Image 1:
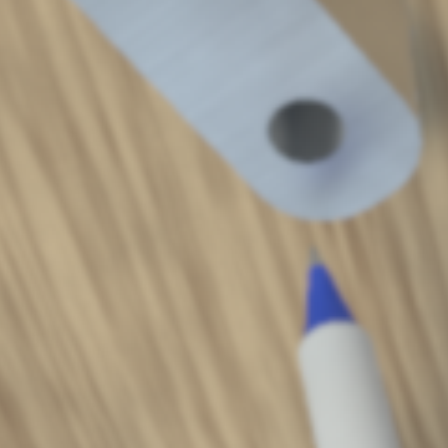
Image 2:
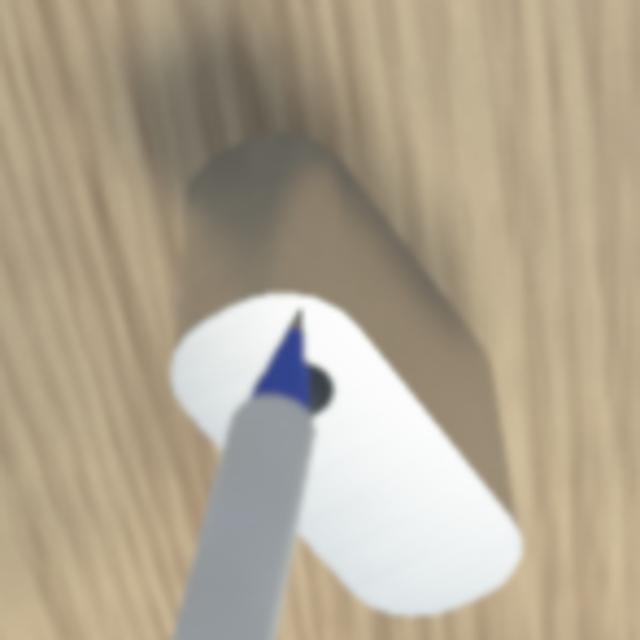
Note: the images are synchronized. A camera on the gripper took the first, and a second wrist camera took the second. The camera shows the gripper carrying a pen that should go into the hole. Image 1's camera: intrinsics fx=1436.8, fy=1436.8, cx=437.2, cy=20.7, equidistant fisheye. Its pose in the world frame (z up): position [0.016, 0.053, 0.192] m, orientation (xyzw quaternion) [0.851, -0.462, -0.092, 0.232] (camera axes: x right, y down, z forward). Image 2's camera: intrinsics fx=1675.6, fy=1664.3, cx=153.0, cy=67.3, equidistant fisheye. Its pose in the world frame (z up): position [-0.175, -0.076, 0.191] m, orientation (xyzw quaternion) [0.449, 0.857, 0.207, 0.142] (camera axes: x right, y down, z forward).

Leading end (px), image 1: (312,248)
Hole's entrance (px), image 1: (306,131)
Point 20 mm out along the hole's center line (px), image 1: (302,224)
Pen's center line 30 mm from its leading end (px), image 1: (347,402)
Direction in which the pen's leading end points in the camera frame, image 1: [-0.20, -0.47, 0.86]
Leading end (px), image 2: (300,309)
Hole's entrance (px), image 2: (294,390)
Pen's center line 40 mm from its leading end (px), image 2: (242,560)
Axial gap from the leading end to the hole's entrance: 4.3 mm
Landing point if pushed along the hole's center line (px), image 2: (299,286)
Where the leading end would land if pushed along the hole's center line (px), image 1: (313,229)
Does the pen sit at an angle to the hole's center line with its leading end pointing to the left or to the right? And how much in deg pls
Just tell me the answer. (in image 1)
Left, 8°
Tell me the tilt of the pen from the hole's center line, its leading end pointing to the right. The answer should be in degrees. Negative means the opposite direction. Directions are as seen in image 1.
-8
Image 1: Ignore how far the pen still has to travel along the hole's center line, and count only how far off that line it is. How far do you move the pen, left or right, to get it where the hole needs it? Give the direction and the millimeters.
1.3 mm left
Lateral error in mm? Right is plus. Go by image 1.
1.3 mm
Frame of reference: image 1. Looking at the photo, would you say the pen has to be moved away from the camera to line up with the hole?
No
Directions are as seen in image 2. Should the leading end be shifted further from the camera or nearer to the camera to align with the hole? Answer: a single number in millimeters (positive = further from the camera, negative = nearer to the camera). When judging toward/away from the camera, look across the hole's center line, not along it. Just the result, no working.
15.7
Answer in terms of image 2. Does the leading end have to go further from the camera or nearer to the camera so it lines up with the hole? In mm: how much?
Further, 15.7 mm
